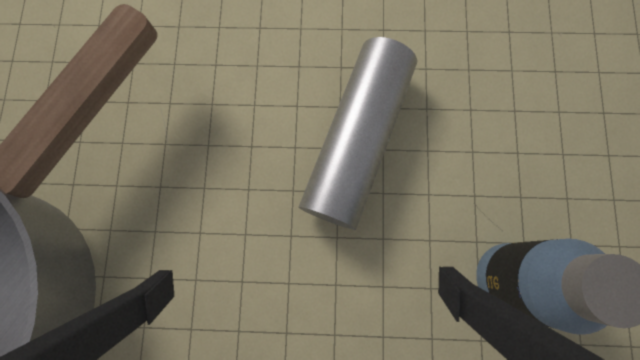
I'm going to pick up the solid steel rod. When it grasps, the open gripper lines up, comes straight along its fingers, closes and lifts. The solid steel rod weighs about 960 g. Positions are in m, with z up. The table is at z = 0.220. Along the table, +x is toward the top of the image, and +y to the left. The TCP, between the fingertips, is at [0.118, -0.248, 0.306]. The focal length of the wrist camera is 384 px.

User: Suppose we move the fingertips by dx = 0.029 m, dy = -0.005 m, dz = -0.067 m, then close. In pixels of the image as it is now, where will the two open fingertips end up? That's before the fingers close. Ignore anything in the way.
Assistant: [230, 225] and [412, 223]

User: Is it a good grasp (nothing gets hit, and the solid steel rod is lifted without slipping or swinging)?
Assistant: No.

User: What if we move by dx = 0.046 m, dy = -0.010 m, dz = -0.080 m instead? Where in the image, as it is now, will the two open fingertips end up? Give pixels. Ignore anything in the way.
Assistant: [243, 200] and [413, 197]

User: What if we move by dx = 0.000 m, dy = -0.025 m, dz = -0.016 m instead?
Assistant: [242, 281] and [485, 278]

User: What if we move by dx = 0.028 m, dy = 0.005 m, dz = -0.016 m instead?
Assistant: [181, 219] and [414, 215]

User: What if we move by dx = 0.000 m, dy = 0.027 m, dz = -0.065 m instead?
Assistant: [171, 275] and [359, 273]
